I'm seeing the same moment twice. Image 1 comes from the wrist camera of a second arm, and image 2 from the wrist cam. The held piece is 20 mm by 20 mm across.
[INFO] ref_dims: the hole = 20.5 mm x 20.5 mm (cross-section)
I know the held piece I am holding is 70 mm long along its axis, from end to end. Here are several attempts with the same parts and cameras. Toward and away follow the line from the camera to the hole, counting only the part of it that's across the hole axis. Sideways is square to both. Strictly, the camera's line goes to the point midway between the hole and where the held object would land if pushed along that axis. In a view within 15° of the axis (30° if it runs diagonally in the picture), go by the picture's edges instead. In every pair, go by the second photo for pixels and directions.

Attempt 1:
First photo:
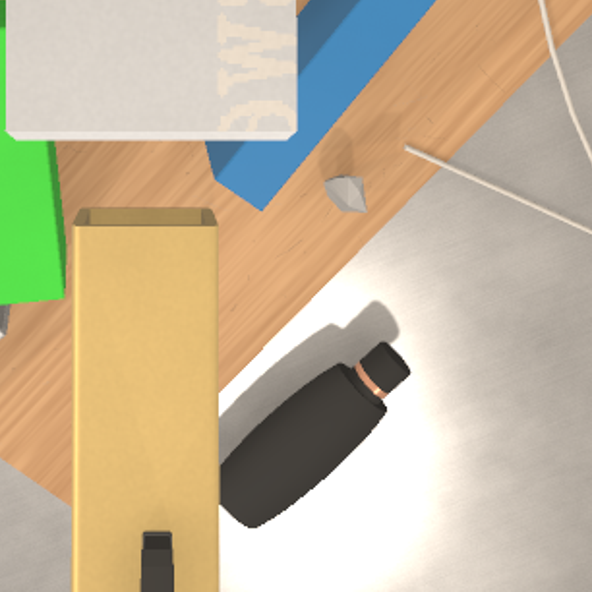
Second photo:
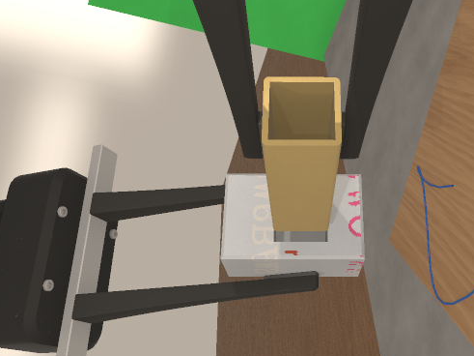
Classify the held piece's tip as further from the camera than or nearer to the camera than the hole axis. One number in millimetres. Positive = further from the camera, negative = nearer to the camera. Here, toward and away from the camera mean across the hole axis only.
0.0
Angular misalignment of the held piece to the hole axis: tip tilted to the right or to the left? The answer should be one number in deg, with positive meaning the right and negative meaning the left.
0
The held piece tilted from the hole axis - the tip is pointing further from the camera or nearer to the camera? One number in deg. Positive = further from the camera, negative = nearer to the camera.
0
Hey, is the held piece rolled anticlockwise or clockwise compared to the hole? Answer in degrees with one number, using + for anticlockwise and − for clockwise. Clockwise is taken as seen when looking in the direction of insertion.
0
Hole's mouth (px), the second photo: (300,216)

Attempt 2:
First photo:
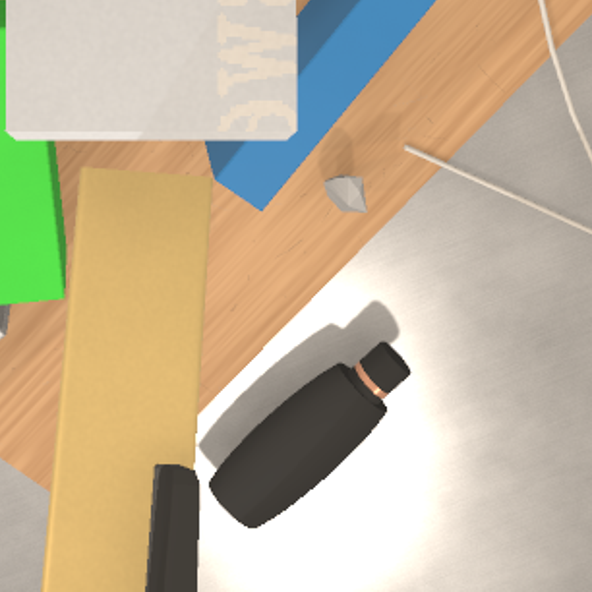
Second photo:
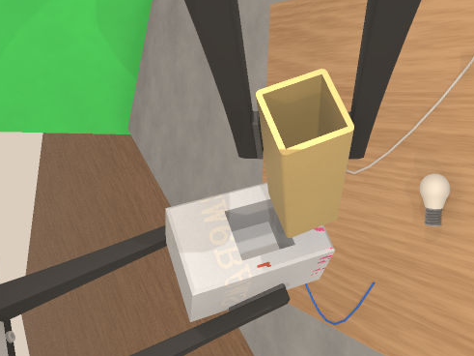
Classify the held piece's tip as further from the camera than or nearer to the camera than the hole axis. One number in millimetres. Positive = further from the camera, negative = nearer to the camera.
9.6
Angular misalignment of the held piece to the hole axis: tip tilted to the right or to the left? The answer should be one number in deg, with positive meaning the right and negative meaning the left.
7
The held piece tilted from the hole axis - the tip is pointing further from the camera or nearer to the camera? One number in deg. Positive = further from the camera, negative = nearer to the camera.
11
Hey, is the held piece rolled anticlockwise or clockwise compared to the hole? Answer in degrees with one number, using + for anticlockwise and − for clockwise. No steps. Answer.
1
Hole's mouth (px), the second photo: (259,227)

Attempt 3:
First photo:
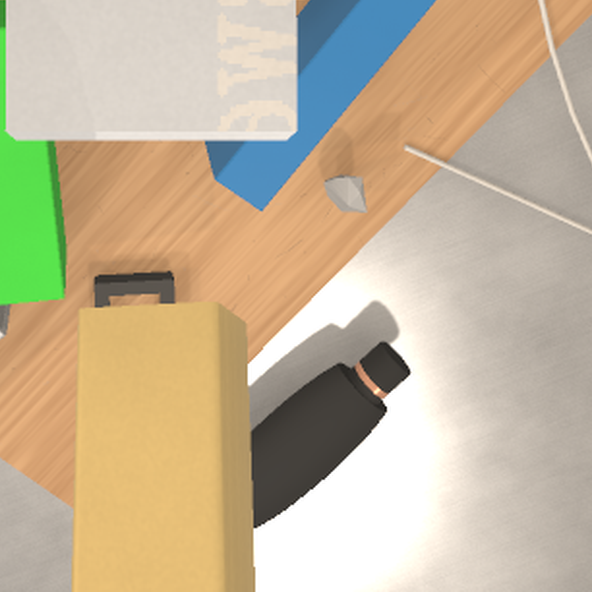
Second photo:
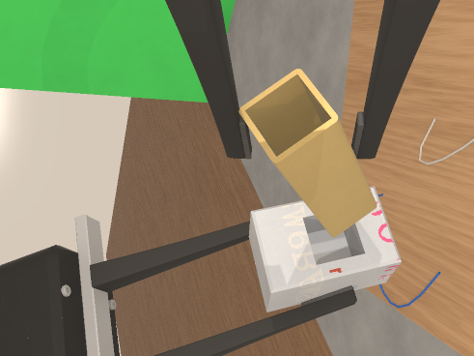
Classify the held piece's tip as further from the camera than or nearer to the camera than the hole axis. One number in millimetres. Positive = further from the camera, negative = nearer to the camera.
1.7
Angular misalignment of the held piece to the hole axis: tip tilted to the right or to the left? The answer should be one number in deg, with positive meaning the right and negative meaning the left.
17
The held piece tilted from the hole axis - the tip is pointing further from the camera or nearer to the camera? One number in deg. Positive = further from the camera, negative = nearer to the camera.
14
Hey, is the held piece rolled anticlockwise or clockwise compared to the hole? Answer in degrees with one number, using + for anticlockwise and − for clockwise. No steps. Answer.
17
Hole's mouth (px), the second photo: (333,235)

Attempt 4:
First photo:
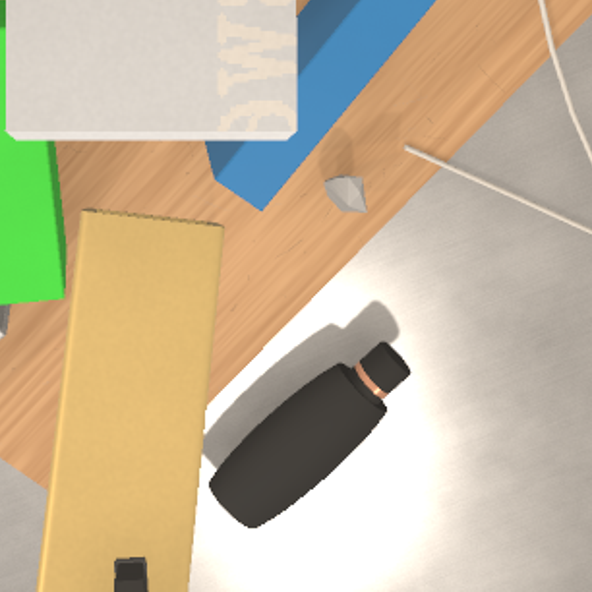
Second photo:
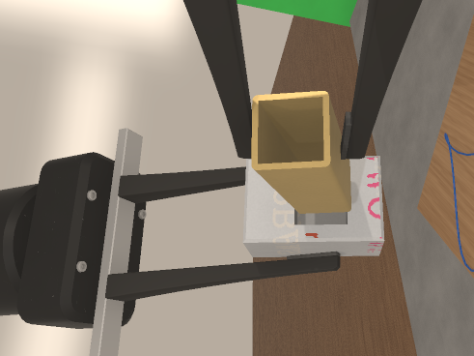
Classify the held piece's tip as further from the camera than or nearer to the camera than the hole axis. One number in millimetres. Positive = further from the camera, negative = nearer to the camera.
0.9
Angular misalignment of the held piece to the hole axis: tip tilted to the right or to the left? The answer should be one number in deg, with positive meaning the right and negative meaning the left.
6
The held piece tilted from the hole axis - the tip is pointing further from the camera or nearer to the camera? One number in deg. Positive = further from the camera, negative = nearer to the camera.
6
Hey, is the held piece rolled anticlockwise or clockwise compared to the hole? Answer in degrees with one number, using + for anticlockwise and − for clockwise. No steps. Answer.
0
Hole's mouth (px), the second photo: (320,198)
